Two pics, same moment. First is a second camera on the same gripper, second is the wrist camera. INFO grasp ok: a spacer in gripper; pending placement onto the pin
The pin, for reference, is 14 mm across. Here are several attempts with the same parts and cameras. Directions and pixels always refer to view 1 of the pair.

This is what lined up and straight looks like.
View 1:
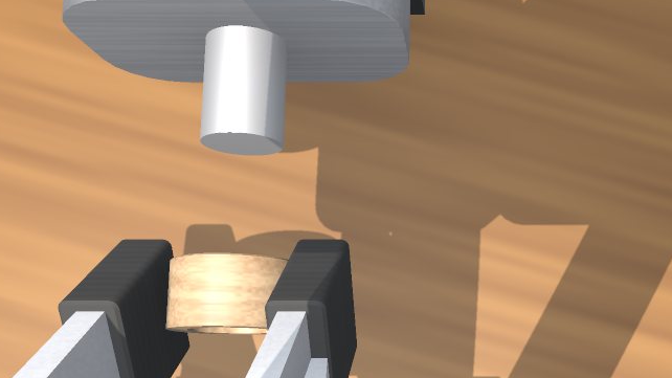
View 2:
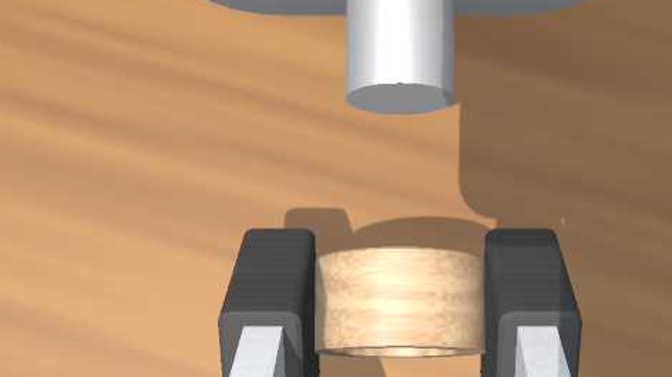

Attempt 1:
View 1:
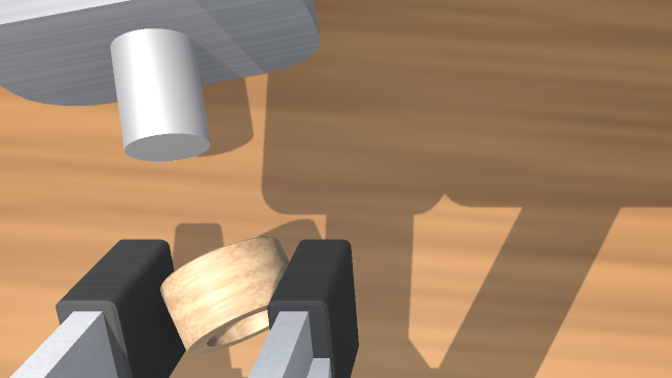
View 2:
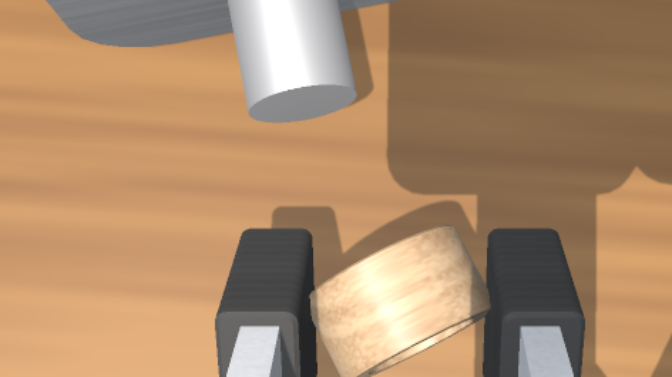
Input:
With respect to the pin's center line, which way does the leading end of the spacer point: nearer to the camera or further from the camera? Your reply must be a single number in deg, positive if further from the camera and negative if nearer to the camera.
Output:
5
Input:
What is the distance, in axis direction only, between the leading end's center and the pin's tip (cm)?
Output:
2.2 cm

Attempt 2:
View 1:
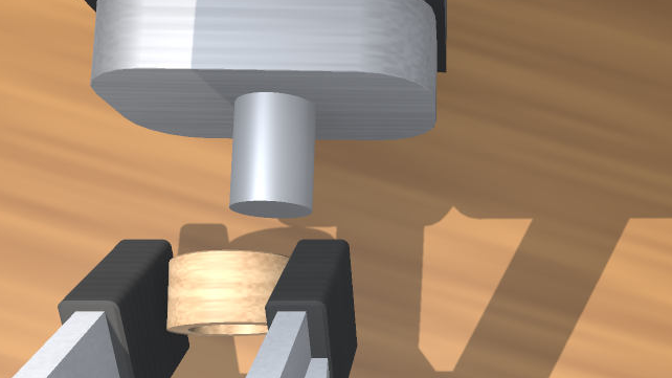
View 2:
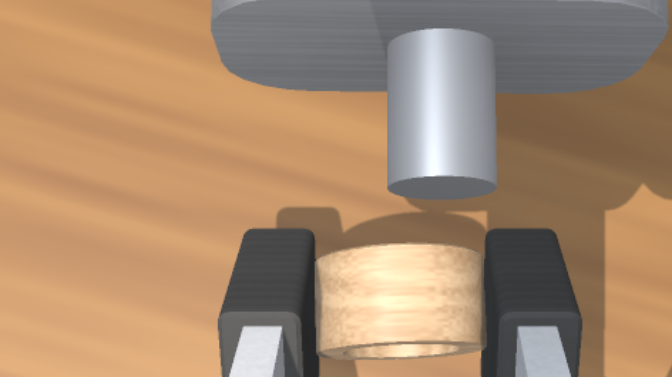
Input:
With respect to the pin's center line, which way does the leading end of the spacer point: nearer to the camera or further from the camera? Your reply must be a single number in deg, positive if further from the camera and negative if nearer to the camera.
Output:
2
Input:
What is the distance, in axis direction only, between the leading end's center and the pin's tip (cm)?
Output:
0.9 cm

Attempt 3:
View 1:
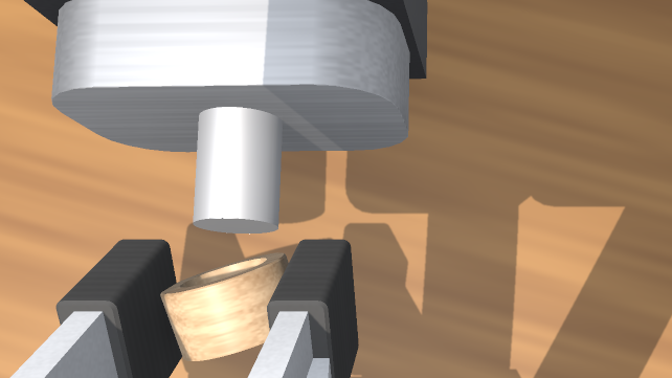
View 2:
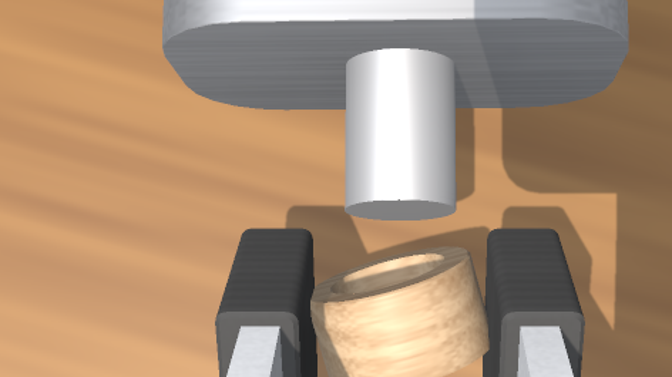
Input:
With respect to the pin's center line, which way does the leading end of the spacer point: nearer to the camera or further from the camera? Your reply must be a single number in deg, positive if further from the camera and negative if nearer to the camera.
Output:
-15
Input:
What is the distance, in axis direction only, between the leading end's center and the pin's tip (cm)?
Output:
0.8 cm
